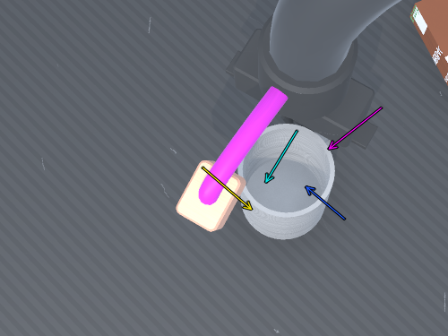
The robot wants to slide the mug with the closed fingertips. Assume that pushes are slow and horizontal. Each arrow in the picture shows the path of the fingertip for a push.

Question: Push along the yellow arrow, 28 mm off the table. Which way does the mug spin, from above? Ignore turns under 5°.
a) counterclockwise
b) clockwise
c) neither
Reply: a
